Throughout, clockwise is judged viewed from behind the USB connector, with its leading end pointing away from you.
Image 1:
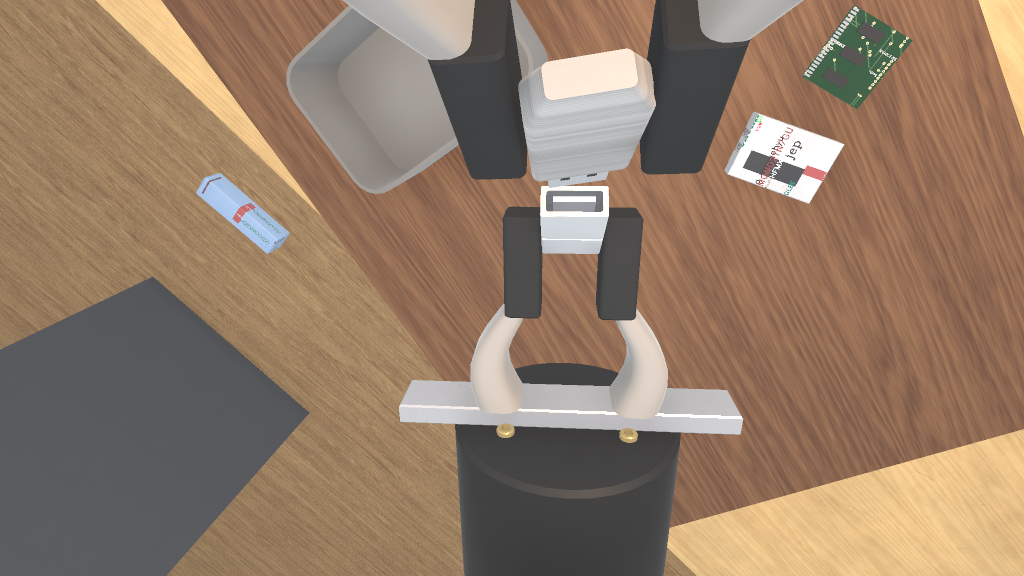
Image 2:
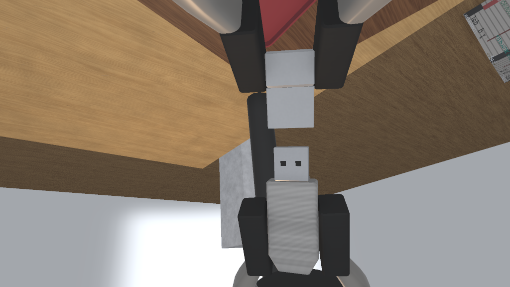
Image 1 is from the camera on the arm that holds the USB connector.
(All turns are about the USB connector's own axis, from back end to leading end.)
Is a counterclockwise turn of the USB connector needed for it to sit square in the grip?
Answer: no
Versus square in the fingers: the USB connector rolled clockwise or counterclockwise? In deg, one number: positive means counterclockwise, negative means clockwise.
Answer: +8
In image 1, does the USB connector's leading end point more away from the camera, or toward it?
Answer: away
